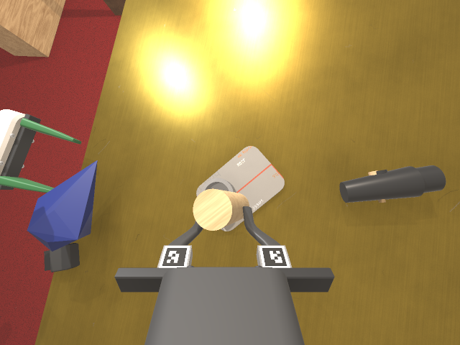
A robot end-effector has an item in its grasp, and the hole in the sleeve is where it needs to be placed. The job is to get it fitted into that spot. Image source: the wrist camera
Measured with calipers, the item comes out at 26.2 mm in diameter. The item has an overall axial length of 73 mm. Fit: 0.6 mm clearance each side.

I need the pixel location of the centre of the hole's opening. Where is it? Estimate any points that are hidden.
(216, 194)
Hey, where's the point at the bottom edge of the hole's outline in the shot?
(216, 208)
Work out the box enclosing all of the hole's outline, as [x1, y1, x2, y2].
[204, 181, 229, 208]
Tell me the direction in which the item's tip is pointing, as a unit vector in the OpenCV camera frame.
[0.26, 0.13, 0.96]
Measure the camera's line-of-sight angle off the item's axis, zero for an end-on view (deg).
12
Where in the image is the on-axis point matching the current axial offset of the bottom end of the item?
(214, 194)
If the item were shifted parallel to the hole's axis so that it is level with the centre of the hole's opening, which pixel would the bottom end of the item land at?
(237, 206)
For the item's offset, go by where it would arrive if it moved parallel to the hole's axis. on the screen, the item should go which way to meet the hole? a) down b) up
b
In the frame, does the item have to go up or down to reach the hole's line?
It has to go up in the frame.
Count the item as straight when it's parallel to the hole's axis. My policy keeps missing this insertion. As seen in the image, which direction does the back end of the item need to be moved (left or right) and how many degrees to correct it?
Right, 3 degrees
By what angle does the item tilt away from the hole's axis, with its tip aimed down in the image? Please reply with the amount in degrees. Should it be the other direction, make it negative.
-1
